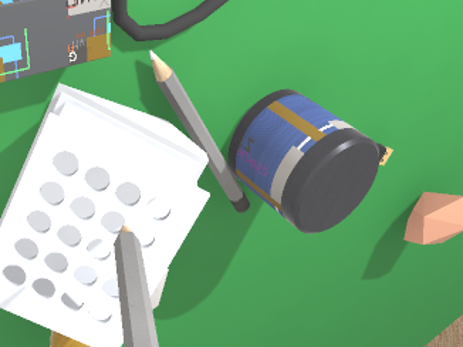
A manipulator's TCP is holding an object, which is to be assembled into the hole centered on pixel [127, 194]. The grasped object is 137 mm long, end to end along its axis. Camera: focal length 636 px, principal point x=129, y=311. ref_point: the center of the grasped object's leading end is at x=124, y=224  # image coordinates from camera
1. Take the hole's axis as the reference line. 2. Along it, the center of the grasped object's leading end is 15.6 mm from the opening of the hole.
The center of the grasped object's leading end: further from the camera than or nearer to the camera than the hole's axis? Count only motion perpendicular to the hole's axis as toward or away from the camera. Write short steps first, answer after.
Leading end at x=124, y=224, hole at x=127, y=194
Gap along the axis ≈ 15.6 mm
Pushed straight in, it lands at x=125, y=210
Its miss has a component of 15.9 px further from the camera
Scale that way ≈ 2.36 px/mm
Offset = 15.9 / 2.36 = 6.7 mm
=> further
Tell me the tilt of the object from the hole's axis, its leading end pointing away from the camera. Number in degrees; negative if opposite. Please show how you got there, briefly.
If it were straight, the object would be seen about 22° from end-on
It's seen about 25° from end-on
Its back end leans 25 - 22 = 3° further from the camera, so its leading end points nearer to the camera
=> -3
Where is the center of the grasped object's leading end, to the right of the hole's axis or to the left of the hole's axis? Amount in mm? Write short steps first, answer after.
Leading end at x=124, y=224, hole at x=127, y=194
Gap along the axis ≈ 15.6 mm
Pushed straight in, it lands at x=125, y=210
Its miss has a component of 2.0 px to the left
Scale that way ≈ 2.46 px/mm
Offset = 2.0 / 2.46 = 0.8 mm
=> 0.8 mm left
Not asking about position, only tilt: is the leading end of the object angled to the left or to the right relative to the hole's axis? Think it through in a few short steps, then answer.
Leading end at x=124, y=224
50 mm back along its center line: x=133, y=291
If it were straight, that would be at x=120, y=282
The difference has a component of 13.3 px to the right
At about 3.12 px/mm, that's 13.3 / 3.12 = 4.3 mm
Its back end leans asin(4.3 / 50) = 5° that way, so its leading end points to the left
=> left
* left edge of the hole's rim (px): x=115, y=193
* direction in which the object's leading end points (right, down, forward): [-0.07, -0.54, 0.84]
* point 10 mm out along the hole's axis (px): x=127, y=203
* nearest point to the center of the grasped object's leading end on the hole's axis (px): x=127, y=208
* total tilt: 6°
